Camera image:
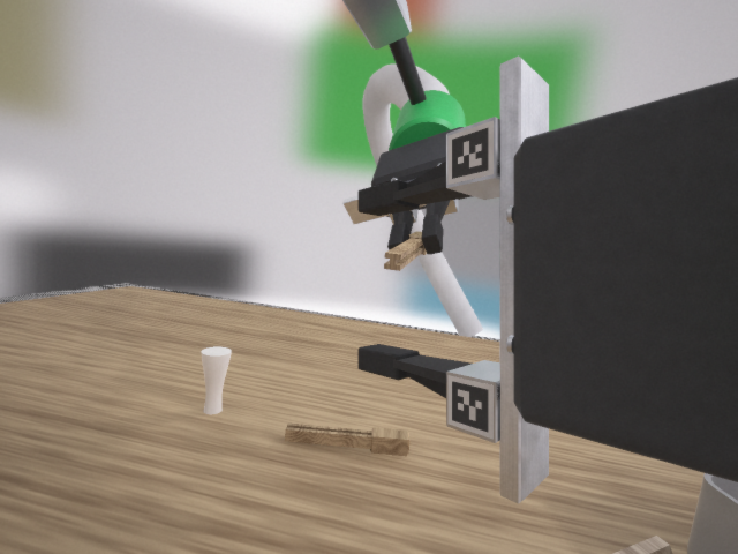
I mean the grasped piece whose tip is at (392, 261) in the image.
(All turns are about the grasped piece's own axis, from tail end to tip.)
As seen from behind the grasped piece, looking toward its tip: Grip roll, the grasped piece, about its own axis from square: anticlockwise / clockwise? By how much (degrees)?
Anticlockwise, 18.8°
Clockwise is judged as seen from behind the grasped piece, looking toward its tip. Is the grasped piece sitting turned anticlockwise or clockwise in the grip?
Anticlockwise
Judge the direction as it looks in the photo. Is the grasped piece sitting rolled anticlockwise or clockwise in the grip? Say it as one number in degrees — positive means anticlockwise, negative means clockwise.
-18.8
